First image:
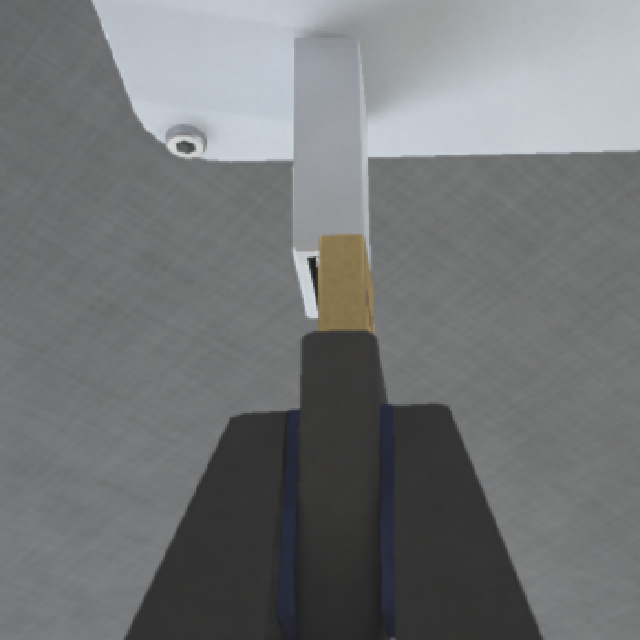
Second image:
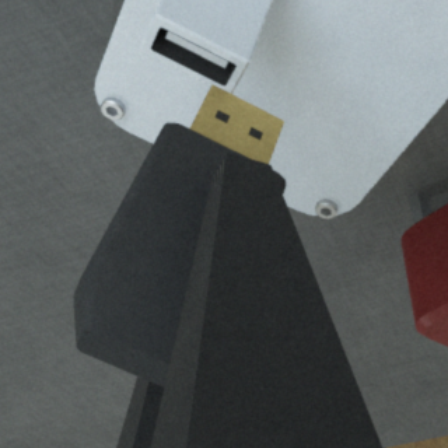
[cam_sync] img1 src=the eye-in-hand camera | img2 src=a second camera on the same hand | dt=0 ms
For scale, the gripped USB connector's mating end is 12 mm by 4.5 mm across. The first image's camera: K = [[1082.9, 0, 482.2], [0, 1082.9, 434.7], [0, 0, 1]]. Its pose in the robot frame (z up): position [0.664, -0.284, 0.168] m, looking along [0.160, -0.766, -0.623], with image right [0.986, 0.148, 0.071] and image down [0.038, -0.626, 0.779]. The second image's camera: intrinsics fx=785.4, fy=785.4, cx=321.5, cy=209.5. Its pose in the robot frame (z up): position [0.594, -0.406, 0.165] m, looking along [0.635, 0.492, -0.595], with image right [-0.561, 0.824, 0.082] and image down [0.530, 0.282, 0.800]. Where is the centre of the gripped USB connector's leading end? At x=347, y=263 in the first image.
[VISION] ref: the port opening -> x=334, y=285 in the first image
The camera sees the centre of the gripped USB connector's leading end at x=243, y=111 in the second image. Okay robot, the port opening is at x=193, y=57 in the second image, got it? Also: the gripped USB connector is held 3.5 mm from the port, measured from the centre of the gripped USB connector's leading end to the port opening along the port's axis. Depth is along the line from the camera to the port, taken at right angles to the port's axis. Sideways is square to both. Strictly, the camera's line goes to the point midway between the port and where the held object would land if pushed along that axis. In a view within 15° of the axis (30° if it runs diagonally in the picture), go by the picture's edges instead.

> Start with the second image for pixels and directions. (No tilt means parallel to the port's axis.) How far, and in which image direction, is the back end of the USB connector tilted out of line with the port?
3° to the left
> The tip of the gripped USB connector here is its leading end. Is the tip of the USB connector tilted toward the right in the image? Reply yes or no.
yes
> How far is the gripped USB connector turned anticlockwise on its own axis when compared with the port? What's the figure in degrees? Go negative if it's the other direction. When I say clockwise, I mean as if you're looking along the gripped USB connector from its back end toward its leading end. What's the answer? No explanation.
1
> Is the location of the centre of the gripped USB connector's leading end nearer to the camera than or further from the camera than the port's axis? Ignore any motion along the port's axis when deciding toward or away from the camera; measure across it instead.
Further
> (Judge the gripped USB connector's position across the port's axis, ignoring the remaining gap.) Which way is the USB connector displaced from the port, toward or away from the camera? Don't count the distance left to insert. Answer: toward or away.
away
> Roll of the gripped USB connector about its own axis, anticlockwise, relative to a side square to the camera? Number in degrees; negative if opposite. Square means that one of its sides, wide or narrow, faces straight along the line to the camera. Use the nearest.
-4
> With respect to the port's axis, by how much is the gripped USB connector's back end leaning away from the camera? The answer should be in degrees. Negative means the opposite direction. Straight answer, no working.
-1
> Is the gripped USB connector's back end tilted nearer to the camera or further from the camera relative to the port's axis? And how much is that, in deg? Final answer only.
Nearer, 1°
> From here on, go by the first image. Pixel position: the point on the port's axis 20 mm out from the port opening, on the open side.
x=335, y=447
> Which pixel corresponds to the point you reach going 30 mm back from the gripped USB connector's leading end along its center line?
x=347, y=542
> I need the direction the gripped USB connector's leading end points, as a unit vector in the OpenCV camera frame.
[-0.04, -0.93, 0.35]
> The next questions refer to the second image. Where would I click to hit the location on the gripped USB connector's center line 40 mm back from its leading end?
x=152, y=321
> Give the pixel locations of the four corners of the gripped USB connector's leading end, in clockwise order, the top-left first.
x=212, y=82, x=285, y=120, x=273, y=139, x=202, y=103
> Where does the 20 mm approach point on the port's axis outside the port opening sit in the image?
x=153, y=147
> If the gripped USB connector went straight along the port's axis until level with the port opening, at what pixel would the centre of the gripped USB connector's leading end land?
x=248, y=97
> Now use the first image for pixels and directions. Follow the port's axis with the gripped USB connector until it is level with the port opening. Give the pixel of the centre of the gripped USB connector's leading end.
x=346, y=235
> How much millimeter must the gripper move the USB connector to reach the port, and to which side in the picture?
1 mm to the left
